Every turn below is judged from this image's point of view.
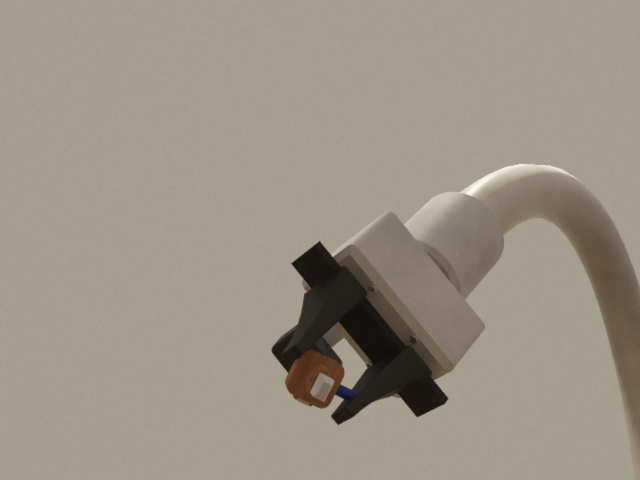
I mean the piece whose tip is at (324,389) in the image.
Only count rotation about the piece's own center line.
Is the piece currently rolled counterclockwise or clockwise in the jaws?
Counterclockwise
